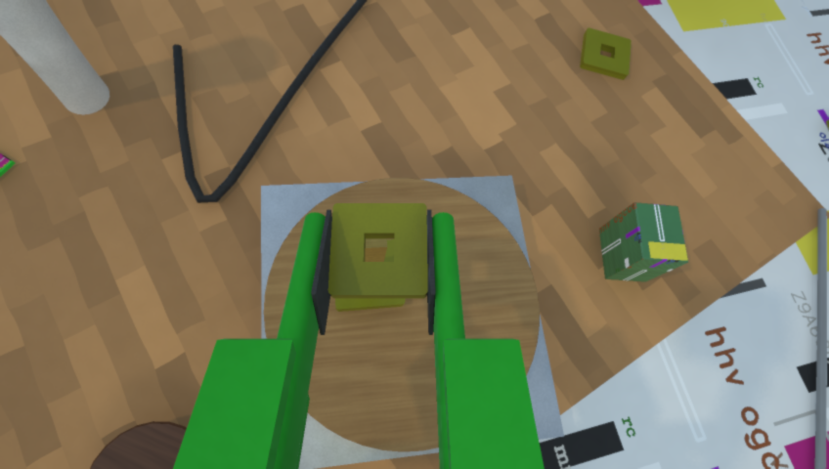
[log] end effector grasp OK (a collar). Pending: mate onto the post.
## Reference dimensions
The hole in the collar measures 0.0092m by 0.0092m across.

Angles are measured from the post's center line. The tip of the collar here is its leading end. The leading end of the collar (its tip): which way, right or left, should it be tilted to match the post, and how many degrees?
Left, 7°
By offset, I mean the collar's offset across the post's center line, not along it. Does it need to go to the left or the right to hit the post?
left
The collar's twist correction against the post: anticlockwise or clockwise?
The twist correction is anticlockwise.
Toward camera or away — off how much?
9.5 mm toward the camera.
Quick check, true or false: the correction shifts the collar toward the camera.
False
